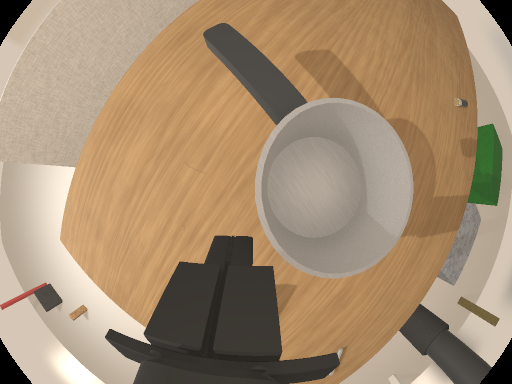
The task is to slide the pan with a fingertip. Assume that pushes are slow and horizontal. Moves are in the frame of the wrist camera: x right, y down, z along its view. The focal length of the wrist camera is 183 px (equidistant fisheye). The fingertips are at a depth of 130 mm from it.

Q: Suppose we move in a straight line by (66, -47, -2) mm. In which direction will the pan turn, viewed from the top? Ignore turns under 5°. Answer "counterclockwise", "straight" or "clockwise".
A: straight

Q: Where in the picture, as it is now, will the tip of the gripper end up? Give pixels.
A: (324, 184)

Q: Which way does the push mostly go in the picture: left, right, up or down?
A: right

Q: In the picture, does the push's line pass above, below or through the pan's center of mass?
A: Through it

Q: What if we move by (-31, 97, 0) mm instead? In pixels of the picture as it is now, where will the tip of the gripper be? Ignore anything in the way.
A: (206, 339)
